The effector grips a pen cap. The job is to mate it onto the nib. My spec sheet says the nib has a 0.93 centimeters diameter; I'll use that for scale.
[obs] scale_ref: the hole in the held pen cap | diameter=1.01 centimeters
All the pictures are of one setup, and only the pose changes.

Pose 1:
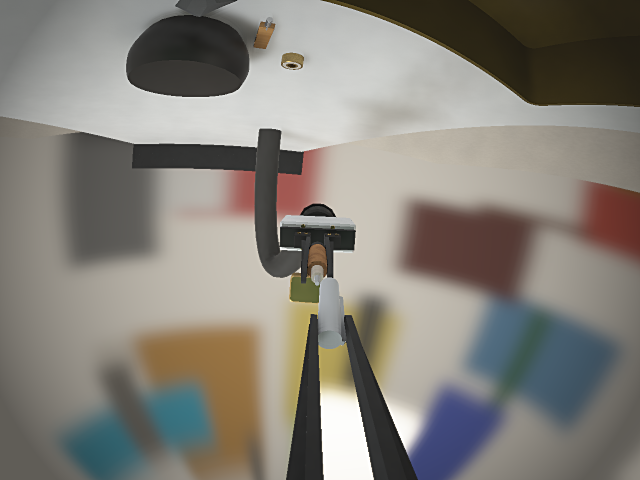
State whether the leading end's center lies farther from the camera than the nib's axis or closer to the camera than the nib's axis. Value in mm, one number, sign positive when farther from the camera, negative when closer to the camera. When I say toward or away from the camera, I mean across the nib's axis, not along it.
-1
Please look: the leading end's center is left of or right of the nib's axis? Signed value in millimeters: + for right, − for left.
8

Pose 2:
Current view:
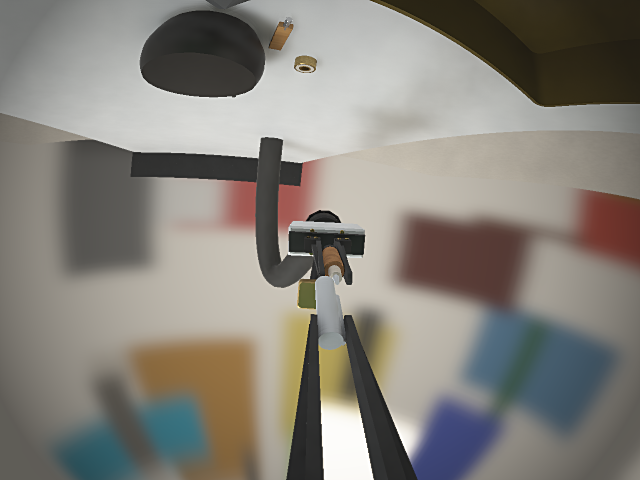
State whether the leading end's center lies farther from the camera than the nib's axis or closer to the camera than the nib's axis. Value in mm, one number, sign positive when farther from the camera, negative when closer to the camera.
-2
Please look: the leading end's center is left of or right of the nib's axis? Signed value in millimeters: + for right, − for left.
-8

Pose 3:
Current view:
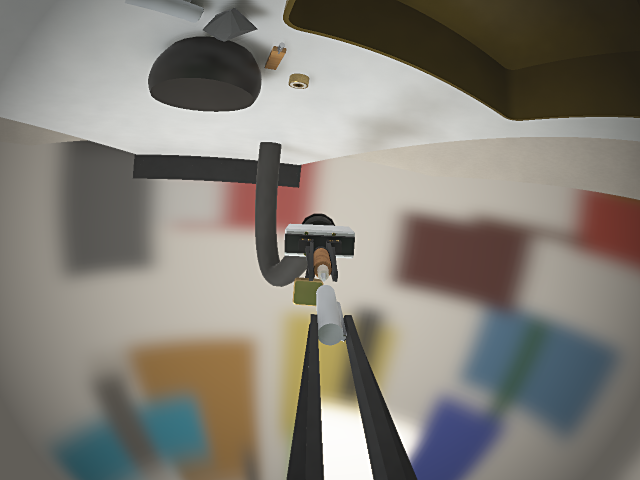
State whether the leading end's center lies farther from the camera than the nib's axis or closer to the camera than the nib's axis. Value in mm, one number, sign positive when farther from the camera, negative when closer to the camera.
0
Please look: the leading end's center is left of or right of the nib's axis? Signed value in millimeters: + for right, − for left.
0

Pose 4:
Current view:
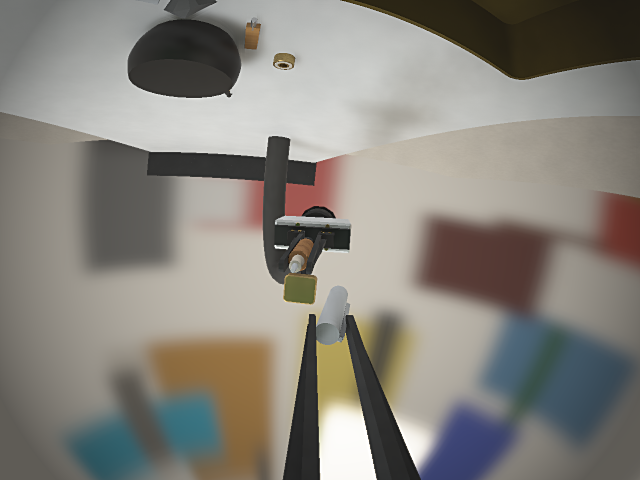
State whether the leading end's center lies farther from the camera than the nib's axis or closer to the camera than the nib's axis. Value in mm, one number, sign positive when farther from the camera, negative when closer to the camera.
8
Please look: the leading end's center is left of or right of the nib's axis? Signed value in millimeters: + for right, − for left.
32

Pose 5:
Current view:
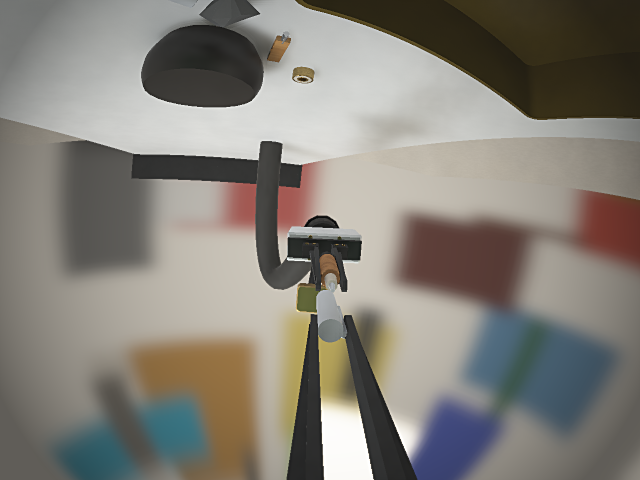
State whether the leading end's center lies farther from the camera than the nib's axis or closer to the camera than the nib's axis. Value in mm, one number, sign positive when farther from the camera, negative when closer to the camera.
1
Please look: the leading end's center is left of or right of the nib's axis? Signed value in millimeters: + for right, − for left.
-5

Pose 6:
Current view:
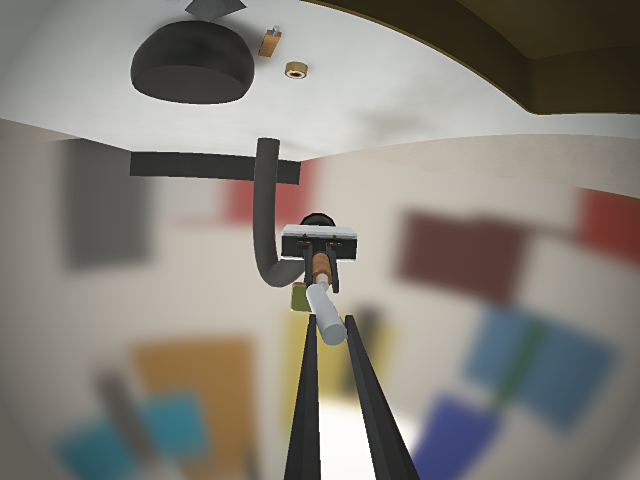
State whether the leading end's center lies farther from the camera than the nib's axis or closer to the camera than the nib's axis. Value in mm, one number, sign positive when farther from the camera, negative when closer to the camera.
-2
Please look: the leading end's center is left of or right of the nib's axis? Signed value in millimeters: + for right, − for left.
-5

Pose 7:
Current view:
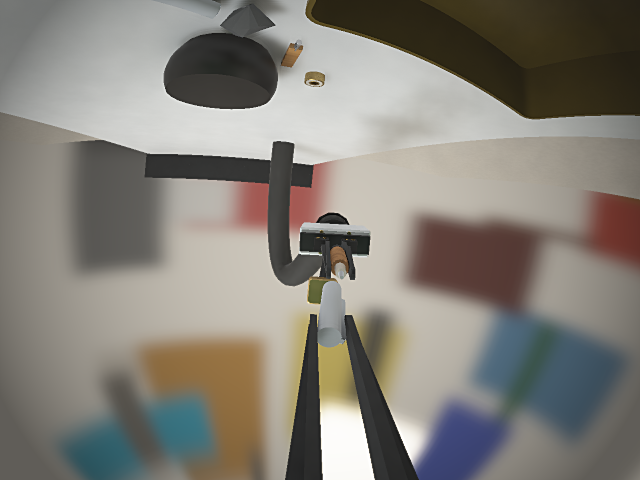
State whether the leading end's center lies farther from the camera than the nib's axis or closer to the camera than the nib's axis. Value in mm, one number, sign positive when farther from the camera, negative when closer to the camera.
-2
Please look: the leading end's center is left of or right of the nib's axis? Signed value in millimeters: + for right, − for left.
-8

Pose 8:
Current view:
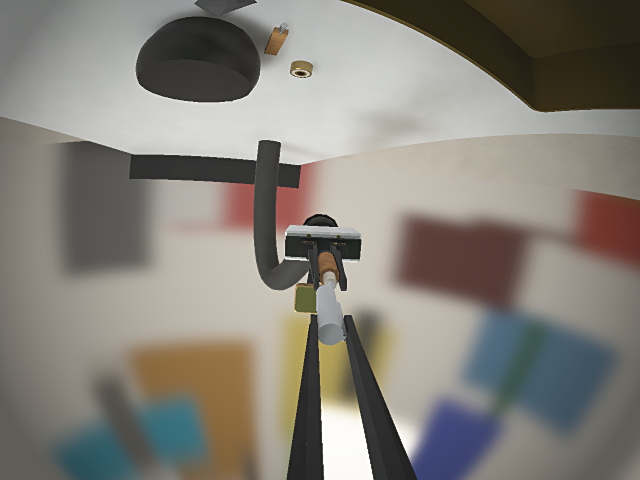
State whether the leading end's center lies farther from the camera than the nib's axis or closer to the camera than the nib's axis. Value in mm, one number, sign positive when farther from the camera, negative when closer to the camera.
2
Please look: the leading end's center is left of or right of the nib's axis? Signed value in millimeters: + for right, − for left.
-4
